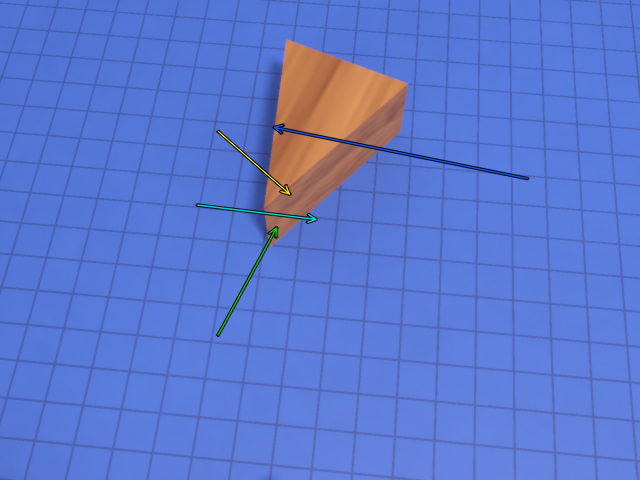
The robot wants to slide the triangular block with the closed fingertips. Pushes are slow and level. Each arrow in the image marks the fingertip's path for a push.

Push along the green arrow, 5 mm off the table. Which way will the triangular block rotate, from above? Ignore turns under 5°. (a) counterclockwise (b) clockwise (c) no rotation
c
